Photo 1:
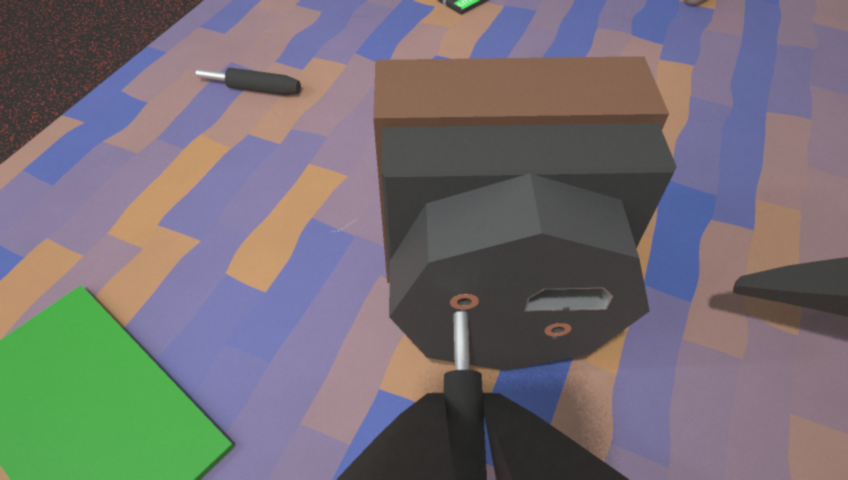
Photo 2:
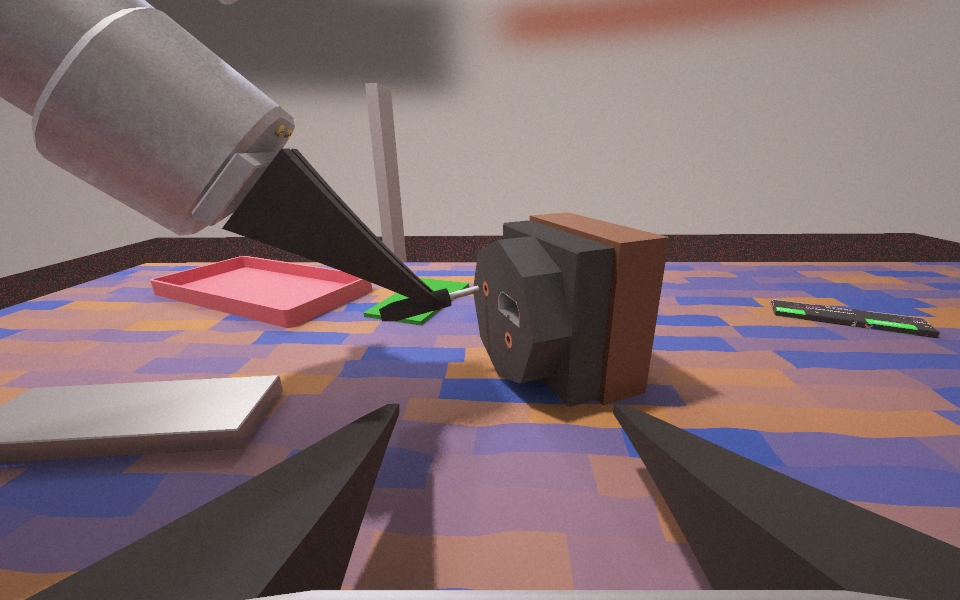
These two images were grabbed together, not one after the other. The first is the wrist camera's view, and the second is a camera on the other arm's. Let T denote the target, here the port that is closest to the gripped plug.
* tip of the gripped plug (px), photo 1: (460, 312)
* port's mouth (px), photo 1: (464, 301)
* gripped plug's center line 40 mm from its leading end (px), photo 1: (465, 462)
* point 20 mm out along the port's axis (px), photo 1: (469, 366)
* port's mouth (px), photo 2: (485, 288)
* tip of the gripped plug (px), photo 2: (478, 288)
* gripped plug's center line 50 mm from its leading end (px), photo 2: (390, 312)
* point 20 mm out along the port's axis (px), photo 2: (451, 293)
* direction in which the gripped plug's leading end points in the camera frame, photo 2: [0.93, -0.26, 0.25]
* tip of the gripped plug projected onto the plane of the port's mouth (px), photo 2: (484, 287)
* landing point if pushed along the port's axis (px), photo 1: (459, 301)
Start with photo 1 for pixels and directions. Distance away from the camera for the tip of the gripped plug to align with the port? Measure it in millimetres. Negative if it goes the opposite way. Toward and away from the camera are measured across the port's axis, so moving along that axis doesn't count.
0.2
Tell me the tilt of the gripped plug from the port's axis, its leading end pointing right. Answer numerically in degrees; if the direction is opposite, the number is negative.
2
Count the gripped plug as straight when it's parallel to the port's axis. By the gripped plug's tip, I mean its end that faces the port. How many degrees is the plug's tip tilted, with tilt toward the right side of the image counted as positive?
2°
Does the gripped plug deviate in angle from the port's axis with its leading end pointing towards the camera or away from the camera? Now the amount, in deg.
towards, 7 degrees
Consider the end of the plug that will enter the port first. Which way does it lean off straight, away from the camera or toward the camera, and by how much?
Toward the camera, 7°
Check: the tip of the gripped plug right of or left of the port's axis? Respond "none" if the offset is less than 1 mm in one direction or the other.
left
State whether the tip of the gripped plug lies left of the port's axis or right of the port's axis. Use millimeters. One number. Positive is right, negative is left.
-1.3
